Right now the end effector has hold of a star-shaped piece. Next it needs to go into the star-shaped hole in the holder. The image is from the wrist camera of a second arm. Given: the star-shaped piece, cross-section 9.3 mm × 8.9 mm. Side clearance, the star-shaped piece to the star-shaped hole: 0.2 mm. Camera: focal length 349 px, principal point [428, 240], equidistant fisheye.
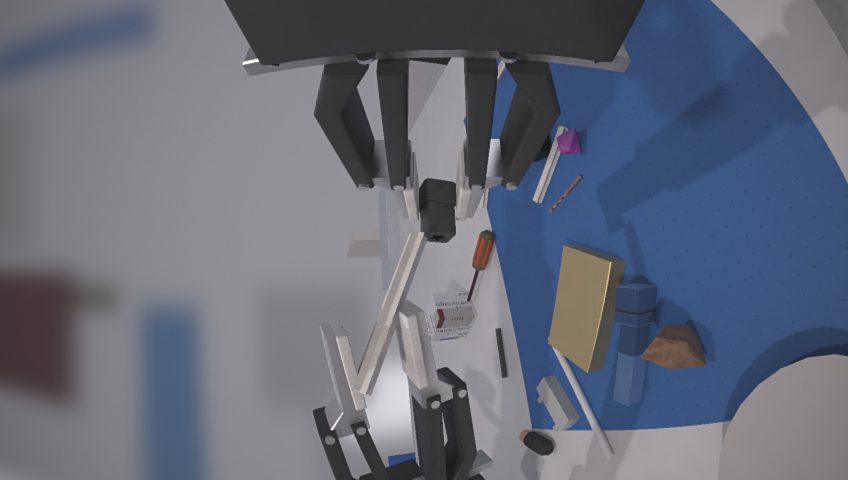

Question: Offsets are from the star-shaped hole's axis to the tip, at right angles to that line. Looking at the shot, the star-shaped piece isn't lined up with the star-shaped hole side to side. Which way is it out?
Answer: Left
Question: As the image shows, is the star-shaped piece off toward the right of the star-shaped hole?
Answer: No
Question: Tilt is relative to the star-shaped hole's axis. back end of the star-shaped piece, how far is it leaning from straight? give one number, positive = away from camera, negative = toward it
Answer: -7°
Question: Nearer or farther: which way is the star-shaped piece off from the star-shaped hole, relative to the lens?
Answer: Nearer
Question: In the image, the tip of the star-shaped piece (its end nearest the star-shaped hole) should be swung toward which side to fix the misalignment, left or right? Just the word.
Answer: left
